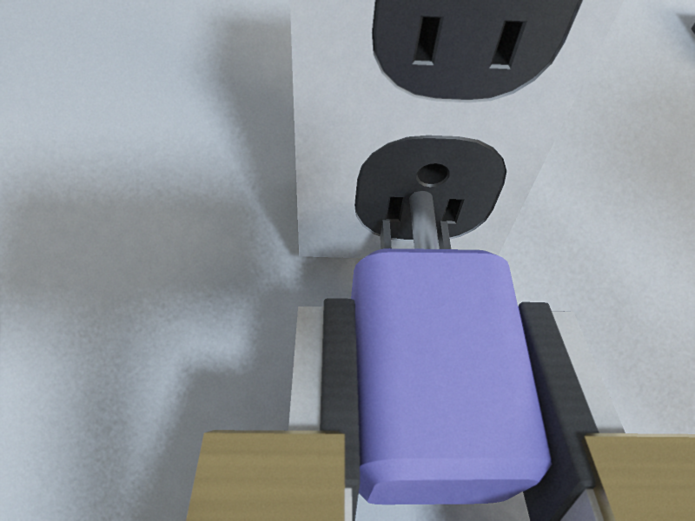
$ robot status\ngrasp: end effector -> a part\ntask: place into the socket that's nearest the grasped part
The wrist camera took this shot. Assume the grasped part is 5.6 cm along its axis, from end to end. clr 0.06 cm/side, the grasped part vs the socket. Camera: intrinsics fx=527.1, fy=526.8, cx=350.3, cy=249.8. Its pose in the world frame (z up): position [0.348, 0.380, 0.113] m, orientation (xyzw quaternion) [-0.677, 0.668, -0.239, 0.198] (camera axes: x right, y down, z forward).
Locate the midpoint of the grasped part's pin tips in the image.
[416, 213]
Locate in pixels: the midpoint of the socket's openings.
[427, 194]
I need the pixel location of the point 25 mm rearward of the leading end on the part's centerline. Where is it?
[427, 318]
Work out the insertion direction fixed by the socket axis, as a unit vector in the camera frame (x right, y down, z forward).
[-0.01, -0.81, 0.59]
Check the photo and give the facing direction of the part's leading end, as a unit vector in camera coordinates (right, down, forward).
[-0.02, -0.83, 0.55]
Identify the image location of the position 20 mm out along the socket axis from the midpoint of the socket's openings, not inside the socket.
[437, 274]
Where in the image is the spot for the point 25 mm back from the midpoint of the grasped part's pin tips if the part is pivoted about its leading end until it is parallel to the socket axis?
[426, 315]
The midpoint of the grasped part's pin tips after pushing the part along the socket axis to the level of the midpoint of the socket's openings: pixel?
[415, 208]
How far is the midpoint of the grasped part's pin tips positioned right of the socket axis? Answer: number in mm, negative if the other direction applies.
-2.8
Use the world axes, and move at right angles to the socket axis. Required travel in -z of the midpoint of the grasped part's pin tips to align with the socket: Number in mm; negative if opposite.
-4.6
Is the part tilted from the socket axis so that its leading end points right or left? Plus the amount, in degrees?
0 degrees
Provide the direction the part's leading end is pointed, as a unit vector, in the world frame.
[1.00, 0.01, 0.04]
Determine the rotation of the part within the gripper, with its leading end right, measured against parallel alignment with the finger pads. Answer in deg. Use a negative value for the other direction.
-1
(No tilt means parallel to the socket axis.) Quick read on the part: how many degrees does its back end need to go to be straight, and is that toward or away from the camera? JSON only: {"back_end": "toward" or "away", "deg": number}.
{"back_end": "toward", "deg": 2}
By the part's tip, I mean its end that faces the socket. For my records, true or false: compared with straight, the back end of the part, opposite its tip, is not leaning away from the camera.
False
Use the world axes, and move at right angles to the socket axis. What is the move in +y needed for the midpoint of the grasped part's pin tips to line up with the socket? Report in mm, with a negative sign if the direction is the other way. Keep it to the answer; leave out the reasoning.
-1.8
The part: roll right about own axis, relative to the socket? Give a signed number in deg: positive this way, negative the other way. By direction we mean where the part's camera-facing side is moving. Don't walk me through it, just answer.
-1
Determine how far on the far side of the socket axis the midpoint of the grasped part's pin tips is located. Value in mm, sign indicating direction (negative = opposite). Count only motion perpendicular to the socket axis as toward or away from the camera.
+4.0
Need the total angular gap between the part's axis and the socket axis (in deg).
2
